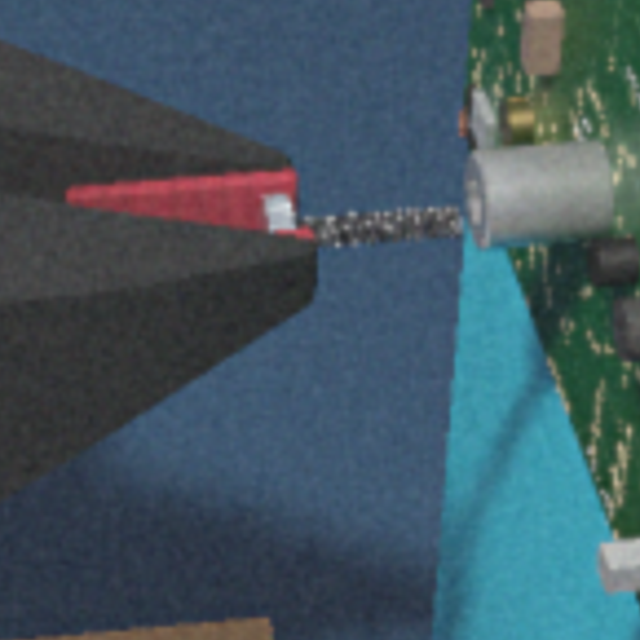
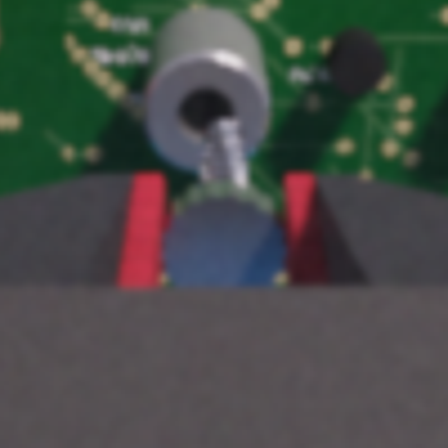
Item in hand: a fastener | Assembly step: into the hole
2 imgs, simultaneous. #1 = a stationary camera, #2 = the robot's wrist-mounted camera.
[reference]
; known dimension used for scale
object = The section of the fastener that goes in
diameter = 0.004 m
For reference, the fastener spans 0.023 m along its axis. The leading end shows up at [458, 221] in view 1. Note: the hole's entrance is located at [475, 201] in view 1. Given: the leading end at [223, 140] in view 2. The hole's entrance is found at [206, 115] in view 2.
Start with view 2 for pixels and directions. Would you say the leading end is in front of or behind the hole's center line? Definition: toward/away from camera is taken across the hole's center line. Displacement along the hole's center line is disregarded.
behind
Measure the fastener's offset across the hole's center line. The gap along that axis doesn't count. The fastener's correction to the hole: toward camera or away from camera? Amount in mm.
Toward camera, 1.6 mm.
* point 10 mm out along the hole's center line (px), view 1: [391, 209]
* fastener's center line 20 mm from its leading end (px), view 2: [223, 235]
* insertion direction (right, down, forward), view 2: [-0.02, -0.46, 0.89]
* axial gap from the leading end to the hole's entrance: 2.3 mm
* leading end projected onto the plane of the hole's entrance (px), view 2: [223, 131]
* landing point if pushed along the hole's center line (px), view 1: [477, 219]
